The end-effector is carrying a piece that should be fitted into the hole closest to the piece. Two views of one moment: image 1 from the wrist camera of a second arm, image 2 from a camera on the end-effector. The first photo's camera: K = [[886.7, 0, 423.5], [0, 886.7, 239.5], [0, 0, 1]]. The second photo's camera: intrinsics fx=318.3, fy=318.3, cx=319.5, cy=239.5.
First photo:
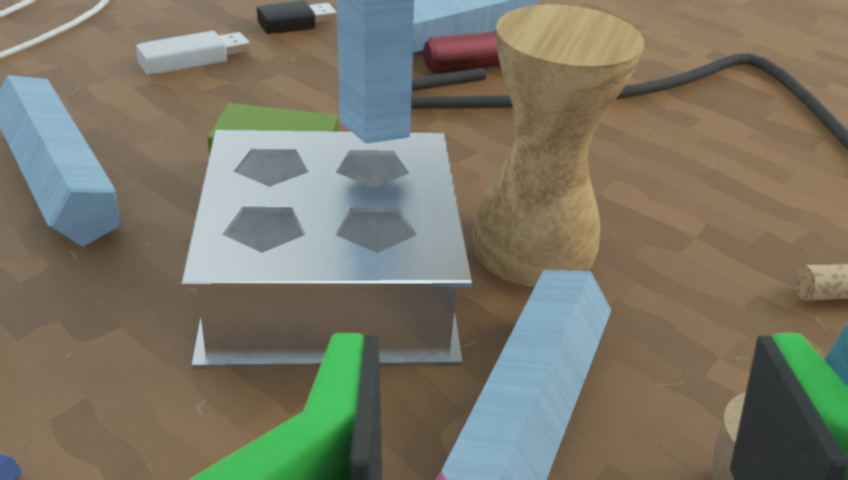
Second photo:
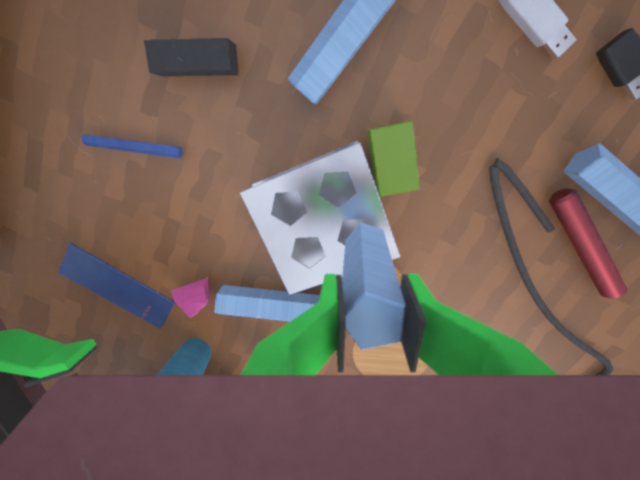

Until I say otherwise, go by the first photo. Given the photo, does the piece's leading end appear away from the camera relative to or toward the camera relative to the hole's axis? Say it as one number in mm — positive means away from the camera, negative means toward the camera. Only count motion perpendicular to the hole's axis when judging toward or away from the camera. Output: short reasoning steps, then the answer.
The first photo: tip at [378, 125], hole at [372, 166]
The second photo: tip at [365, 240], hole at [355, 234]
Let g be the gap along the axis, d the offset away from the first photo's camera, and s the offset to the right in the first photo
s ≈ 1.6 mm
In the first photo it looks 12.9 mm out along the axis: 0.85 g + 0.53 d = 12.9
In the second photo it looks 5.8 mm across the axis (right is positive): 0.98 d + 0.17 s = 5.8
Solving: g = 11.7 mm, d = 5.6 mm
Answer: 5.6

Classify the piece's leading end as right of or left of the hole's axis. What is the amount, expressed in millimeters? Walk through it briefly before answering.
Tip at [378, 125], hole at [372, 166]
Gap along the axis ≈ 11.6 mm
Pushed straight in, it lands at [377, 157]
Its miss has a component of 5.2 px right
Scale that way ≈ 3.13 px/mm
Offset = 5.2 / 3.13 = 1.7 mm
Answer: 1.7 mm right

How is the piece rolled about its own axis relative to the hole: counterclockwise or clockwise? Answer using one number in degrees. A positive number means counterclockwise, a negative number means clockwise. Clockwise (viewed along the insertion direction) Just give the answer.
-23

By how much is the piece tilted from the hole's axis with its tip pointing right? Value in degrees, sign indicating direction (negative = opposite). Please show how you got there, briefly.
Tip at [378, 125]
30 mm back along its center line: [379, 37]
If it were straight, that would be at [381, 36]
The difference has a component of 2.4 px left
At about 3.41 px/mm, that's 2.4 / 3.41 = 0.7 mm
Its back end leans asin(0.7 / 30) = 1° that way, so its tip points right
Answer: 1

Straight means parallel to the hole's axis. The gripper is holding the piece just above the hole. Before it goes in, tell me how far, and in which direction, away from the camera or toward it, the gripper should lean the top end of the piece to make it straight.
2 degrees, away from the camera

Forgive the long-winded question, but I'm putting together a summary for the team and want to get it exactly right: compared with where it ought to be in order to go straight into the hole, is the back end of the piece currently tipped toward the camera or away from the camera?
Toward
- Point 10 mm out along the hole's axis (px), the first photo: [373, 139]
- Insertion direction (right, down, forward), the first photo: [-0.06, 0.80, 0.60]
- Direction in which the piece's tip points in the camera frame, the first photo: [-0.04, 0.78, 0.63]
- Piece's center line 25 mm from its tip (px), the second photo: [367, 255]
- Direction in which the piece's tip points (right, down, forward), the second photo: [0.10, -0.32, 0.94]
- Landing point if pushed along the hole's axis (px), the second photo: [364, 234]

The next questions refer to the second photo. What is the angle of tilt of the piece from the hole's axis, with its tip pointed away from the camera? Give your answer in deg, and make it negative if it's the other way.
1
